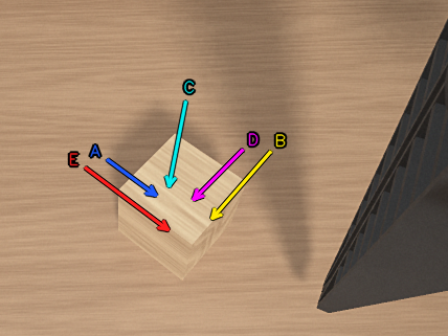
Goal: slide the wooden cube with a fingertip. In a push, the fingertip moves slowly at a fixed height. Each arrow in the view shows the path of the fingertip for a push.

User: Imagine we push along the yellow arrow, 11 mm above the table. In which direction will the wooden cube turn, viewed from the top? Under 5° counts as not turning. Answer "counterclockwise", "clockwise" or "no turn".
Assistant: clockwise
